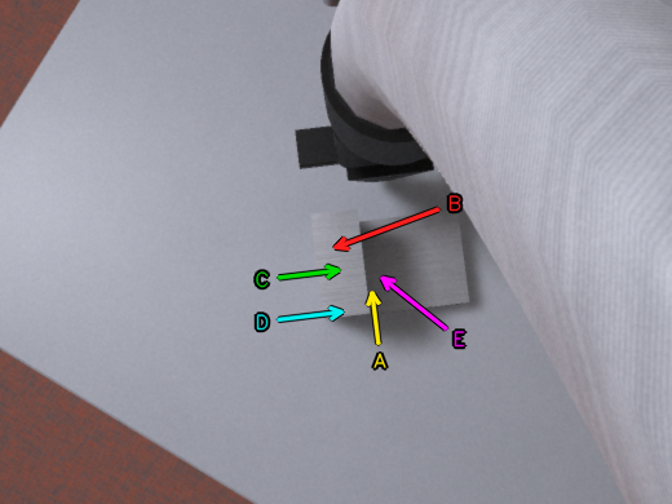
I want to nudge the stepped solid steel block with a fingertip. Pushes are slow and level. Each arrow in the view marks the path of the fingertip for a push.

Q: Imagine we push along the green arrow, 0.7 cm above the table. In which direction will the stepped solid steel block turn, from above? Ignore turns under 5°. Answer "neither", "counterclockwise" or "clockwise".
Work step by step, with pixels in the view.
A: The push goes from (279, 277) to (337, 270).
In the view, it goes mostly right.
The center of mass is at (367, 266).
The push's line passes through the center of mass.
Pushing right, through the center of mass, slides it with almost no turn.
Answer: neither
